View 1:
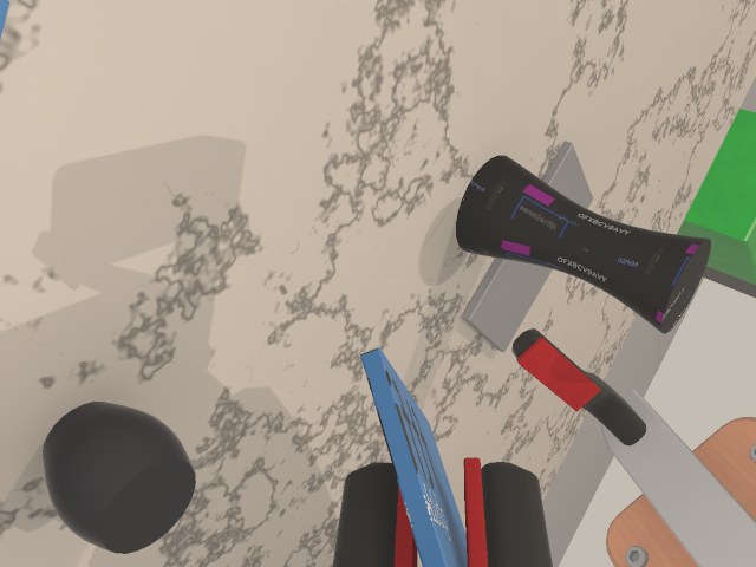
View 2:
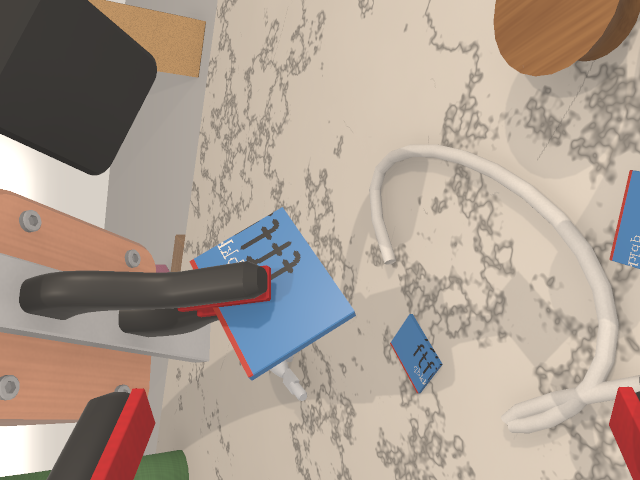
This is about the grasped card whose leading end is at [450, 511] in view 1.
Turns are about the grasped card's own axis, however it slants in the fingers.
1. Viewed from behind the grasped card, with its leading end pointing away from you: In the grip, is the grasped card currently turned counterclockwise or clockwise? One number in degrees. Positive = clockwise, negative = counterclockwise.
-17.5
